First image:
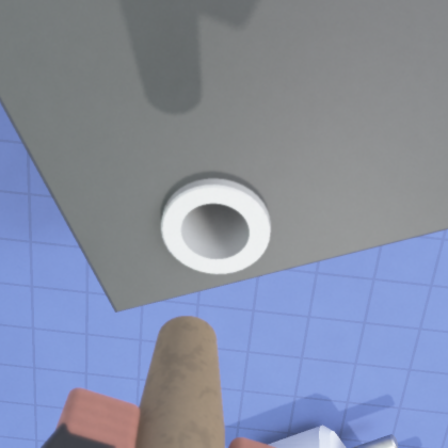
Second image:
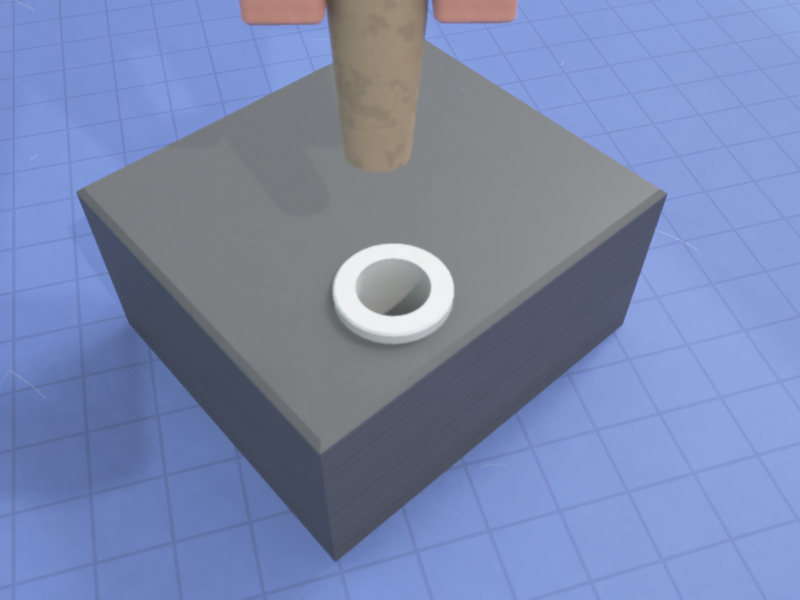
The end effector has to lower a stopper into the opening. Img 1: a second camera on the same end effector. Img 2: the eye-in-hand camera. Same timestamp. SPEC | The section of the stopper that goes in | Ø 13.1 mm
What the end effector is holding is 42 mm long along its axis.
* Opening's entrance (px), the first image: (215,231)
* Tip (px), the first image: (187,340)
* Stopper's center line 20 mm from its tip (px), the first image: (179,425)
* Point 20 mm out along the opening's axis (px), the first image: (206,299)
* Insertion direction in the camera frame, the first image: [0.06, -0.49, 0.87]
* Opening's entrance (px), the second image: (393,286)
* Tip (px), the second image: (377,152)
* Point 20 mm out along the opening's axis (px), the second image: (392,204)
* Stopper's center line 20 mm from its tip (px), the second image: (377,24)
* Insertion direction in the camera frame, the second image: [0.00, 0.63, 0.77]
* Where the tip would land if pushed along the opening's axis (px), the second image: (380,288)
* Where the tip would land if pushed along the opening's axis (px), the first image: (203,229)

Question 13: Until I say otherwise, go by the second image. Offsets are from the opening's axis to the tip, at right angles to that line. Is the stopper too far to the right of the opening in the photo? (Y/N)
N

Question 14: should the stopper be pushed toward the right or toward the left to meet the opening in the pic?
toward the right

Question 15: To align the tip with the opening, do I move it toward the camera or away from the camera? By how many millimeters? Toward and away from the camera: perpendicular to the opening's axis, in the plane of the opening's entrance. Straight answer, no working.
Away, 0.3 mm

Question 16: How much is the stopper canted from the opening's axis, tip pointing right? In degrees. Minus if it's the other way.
-0.9

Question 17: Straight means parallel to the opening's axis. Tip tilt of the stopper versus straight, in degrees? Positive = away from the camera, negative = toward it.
-6.7°

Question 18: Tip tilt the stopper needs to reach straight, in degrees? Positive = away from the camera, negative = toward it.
+6.7°

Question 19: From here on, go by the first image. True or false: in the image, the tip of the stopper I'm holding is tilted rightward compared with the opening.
False
